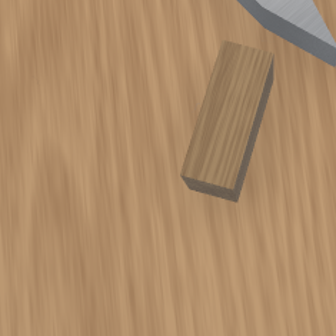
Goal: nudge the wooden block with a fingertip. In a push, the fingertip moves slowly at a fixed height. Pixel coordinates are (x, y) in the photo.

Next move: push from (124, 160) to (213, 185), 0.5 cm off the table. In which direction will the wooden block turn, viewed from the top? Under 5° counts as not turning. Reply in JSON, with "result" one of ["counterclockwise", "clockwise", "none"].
{"result": "counterclockwise"}
